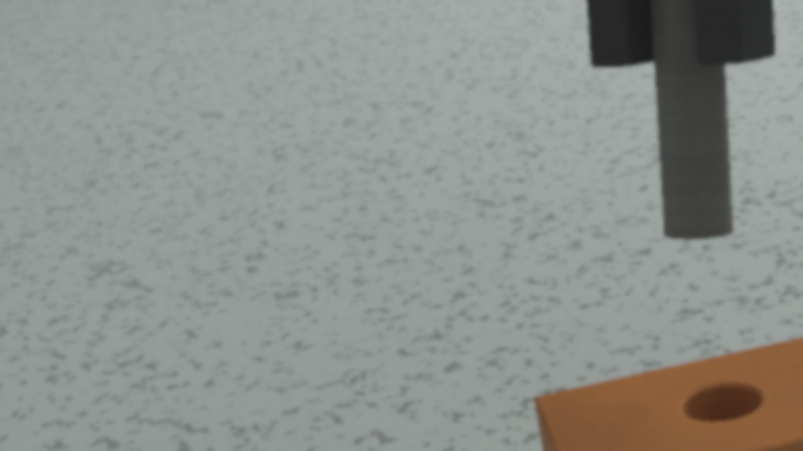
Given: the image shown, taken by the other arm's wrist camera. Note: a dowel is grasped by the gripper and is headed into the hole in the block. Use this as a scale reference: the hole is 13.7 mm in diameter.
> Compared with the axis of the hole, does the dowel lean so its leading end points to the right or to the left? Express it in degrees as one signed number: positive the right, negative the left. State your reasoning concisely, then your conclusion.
Leading end at [698, 233]
30 mm back along its center line: [689, 50]
If it were straight, that would be at [676, 57]
The difference has a component of 13.3 px to the right
At about 6.27 px/mm, that's 13.3 / 6.27 = 2.1 mm
Its tail end leans asin(2.1 / 30) = 4° that way, so its leading end points to the left
Answer: -4
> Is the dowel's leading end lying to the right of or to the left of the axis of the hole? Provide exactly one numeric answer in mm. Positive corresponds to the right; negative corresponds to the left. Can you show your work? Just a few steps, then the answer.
Leading end at [698, 233], hole at [721, 401]
Gap along the axis ≈ 31.4 mm
Pushed straight in, it lands at [720, 402]
Its miss has a component of 1.6 px to the left
Scale that way ≈ 5.81 px/mm
Offset = 1.6 / 5.81 = 0.3 mm
Answer: -0.3
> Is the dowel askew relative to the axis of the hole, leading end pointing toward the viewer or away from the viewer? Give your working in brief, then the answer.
If it were straight, the dowel would be seen about 69° from end-on
It's seen about 80° from end-on
Its tail end leans 80 - 69 = 11° away from the viewer, so its leading end points toward the viewer
Answer: toward
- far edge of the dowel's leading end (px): [697, 227]
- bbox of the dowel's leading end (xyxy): [663, 227, 733, 239]
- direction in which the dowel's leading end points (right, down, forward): [0.06, 0.98, 0.19]
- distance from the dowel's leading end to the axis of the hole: 0.5 mm
